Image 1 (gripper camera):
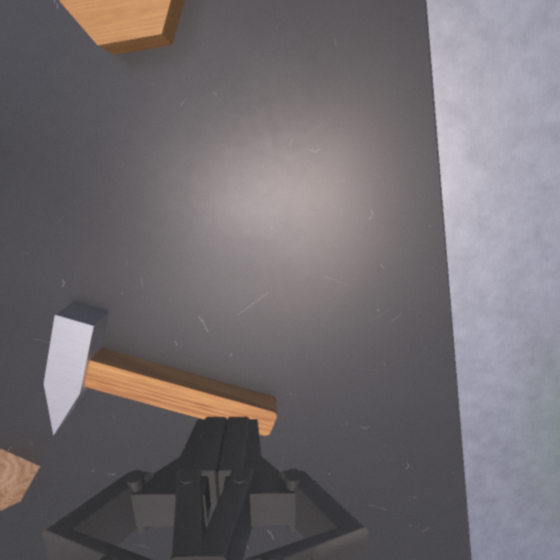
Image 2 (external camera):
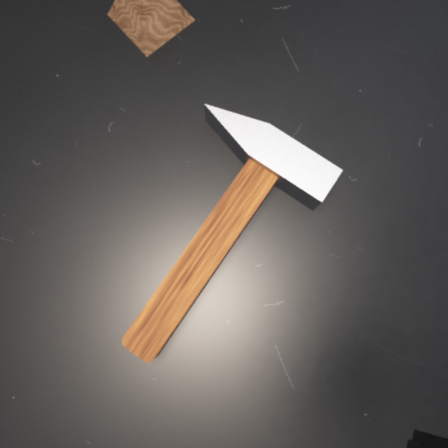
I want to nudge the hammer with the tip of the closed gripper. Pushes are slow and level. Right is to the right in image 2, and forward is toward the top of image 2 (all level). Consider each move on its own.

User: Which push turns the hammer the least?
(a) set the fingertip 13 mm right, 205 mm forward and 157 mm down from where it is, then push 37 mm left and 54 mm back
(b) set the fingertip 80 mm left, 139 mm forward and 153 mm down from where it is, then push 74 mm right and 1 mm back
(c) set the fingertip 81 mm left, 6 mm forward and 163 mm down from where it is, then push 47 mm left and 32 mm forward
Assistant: (a)

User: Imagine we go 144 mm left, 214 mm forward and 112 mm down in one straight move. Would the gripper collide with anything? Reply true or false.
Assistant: false
